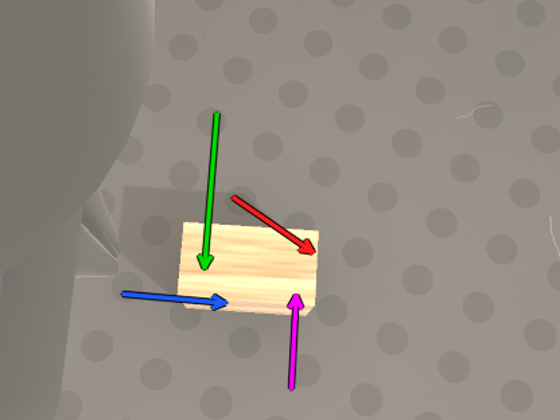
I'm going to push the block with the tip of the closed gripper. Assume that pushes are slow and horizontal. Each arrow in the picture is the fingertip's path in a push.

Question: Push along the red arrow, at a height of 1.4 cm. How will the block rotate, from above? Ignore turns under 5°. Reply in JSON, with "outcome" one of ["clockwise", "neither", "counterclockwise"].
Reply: {"outcome": "clockwise"}
